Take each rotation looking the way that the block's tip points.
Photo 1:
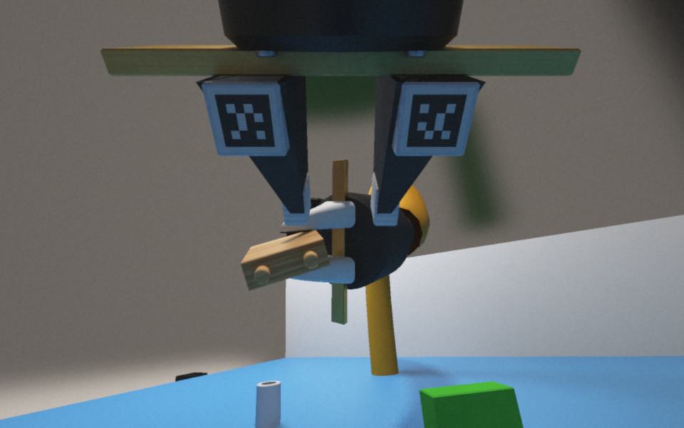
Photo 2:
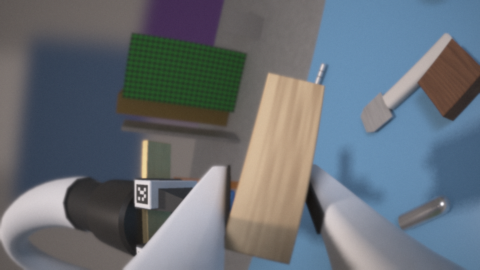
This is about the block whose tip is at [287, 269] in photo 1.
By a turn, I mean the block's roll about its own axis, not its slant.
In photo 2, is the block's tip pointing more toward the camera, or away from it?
away
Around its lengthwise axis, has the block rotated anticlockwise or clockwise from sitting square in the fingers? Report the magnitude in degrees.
16 deg clockwise
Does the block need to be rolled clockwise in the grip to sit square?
no
